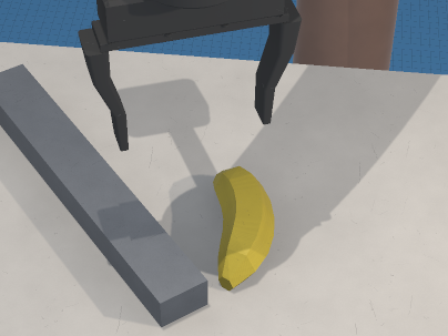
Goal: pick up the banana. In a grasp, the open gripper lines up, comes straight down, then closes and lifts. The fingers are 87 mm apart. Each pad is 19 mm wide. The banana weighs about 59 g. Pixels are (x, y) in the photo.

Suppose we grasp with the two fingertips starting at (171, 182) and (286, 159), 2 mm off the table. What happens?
A finger catches its edge, and pushes it aside.
